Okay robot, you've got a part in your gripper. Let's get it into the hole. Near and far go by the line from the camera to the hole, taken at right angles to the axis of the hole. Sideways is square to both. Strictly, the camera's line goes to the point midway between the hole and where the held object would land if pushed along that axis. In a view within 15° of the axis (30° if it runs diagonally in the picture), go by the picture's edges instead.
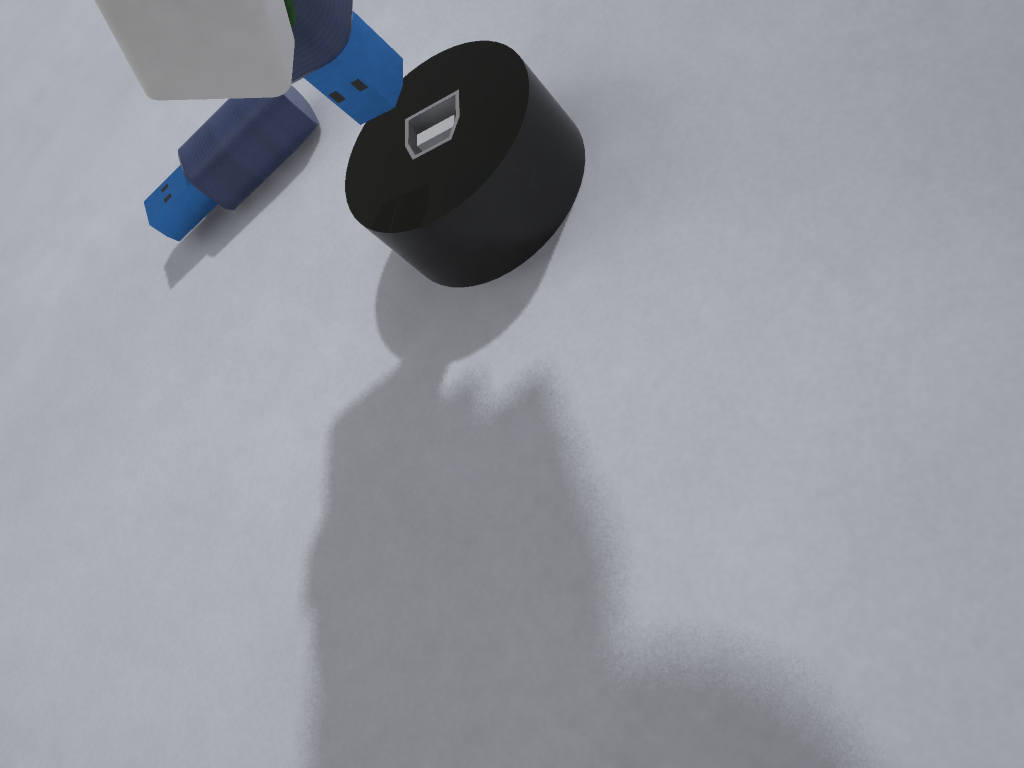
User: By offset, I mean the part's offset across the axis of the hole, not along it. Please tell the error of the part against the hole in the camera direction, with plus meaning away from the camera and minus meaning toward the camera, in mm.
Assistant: -4.1 mm

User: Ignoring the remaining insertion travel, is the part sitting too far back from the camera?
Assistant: No.

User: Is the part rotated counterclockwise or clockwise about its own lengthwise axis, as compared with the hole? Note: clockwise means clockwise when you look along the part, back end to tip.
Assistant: Clockwise

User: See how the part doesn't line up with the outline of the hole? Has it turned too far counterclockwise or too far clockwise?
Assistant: clockwise

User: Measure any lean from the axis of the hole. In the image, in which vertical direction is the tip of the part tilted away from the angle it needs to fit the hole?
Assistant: Up

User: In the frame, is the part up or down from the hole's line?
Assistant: It's down from the line in the frame.

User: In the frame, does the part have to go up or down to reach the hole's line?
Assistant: It has to go up in the frame.

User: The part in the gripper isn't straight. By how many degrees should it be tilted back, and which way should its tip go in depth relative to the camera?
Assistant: 4°, tip toward the camera

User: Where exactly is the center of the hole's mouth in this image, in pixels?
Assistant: (431, 126)

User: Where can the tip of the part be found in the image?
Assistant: (379, 94)

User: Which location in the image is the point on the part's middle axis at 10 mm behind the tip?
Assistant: (325, 46)

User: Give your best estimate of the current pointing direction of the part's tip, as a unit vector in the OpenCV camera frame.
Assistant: [0.54, 0.35, 0.77]

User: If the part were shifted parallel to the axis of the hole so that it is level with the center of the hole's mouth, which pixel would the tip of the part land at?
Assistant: (434, 149)

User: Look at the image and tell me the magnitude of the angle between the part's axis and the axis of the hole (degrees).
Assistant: 5
